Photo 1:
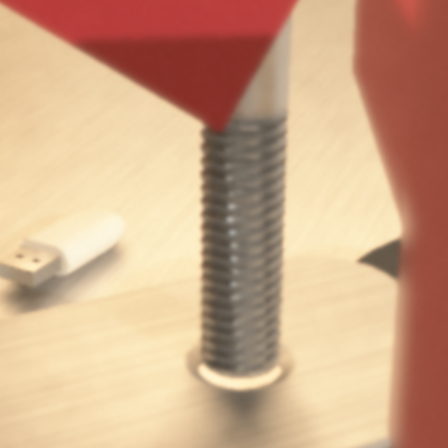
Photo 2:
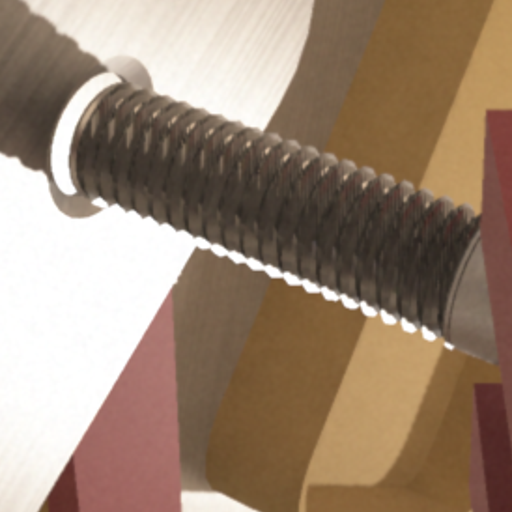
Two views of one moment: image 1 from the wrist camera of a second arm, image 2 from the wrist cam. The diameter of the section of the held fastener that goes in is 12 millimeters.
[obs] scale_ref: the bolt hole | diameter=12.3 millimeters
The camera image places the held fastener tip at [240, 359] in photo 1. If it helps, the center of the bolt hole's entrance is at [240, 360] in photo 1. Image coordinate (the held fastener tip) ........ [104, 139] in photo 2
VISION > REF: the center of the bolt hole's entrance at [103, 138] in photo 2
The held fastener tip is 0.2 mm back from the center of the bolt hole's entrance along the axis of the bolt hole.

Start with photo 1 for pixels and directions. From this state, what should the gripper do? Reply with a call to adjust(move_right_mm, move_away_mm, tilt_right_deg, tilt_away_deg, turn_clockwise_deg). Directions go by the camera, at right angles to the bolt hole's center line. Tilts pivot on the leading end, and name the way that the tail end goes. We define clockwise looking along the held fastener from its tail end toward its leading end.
adjust(0.0, 0.1, 0, 0, 0)
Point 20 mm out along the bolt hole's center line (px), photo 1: [242, 235]
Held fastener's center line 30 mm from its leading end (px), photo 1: [243, 165]
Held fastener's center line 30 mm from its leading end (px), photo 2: [386, 247]
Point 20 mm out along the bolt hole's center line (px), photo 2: [284, 207]
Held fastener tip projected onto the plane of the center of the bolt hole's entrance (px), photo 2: [103, 139]
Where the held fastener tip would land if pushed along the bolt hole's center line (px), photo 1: [240, 360]
